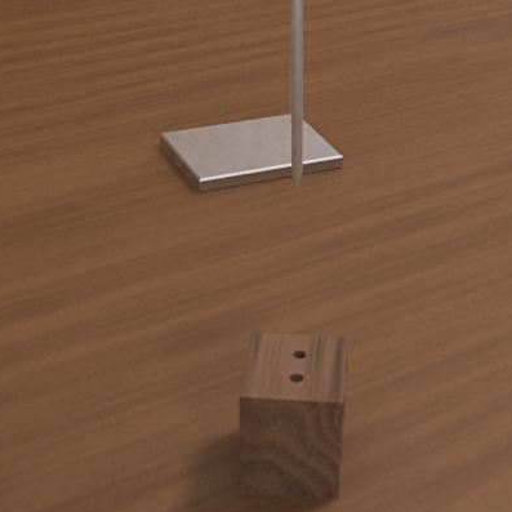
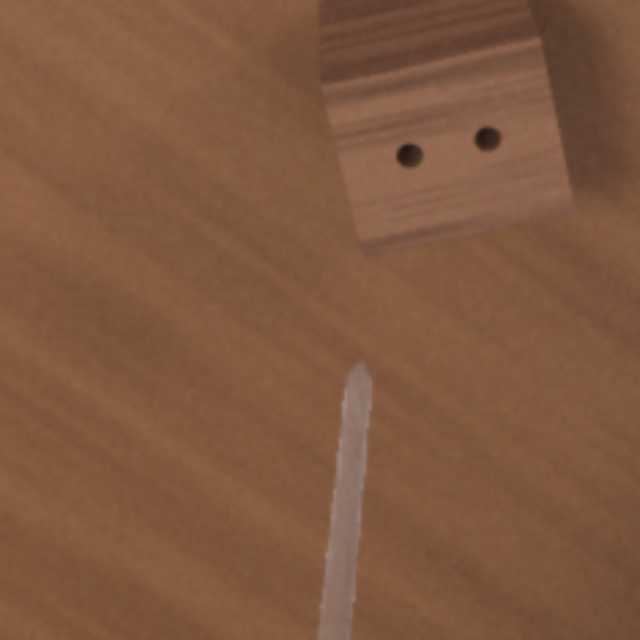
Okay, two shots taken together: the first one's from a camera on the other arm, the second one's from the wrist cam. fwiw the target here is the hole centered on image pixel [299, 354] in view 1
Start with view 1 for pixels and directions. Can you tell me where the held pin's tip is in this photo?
(296, 187)
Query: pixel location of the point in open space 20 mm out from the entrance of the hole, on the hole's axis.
(301, 271)
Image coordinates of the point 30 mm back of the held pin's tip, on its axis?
(297, 31)
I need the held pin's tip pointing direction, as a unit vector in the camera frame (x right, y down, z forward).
[-0.05, 0.86, 0.50]
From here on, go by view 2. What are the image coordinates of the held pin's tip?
(361, 361)
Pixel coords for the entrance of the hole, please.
(409, 155)
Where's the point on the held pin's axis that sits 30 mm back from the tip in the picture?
(337, 601)
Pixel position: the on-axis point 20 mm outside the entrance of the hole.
(422, 246)
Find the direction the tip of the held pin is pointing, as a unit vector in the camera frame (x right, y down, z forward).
[0.09, -0.39, 0.92]
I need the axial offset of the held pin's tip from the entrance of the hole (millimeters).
35 mm
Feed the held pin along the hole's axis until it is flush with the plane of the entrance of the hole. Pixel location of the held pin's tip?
(350, 184)
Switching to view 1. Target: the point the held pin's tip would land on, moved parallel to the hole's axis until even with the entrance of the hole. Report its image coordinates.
(293, 335)
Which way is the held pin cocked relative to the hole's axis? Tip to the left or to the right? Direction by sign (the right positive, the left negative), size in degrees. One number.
1.1
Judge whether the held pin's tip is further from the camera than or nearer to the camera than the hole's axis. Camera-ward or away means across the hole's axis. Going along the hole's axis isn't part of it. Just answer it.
Further
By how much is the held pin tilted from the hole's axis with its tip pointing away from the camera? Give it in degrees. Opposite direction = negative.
-5.6
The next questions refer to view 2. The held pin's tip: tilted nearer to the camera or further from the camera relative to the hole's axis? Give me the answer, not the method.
Nearer
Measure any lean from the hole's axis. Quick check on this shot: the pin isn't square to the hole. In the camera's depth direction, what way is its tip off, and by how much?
Toward the camera, 2.2°
